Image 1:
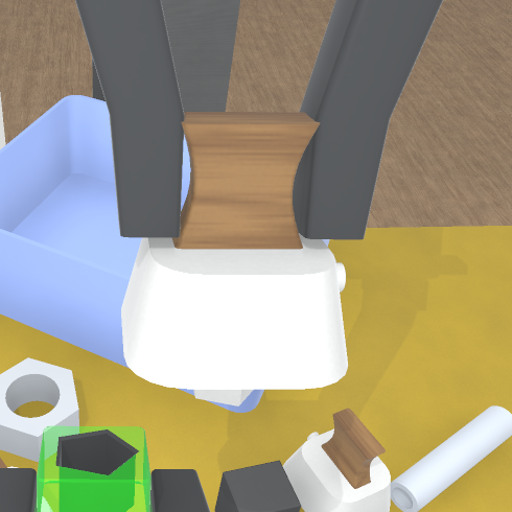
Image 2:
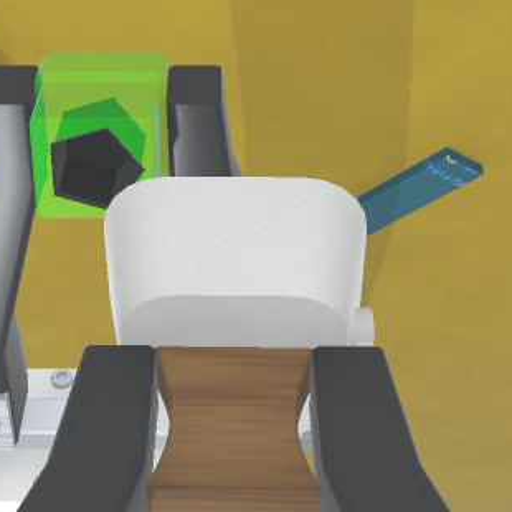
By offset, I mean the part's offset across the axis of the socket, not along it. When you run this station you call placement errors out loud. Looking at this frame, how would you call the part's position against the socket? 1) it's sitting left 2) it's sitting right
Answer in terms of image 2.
2

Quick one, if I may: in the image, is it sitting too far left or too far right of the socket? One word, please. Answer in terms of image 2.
right

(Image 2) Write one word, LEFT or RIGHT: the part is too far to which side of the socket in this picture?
RIGHT

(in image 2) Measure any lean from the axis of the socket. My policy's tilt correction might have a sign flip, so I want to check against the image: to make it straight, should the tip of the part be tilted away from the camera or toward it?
The tip should be tilted away from the camera.

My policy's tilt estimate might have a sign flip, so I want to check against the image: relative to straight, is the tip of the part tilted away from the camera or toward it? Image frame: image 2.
The tip is tilted toward the camera.

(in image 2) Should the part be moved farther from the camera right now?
Yes

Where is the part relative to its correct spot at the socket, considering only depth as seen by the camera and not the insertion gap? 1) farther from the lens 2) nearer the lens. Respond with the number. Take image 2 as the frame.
2

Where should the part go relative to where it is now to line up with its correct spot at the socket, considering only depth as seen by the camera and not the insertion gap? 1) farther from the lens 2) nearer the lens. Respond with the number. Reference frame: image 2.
1
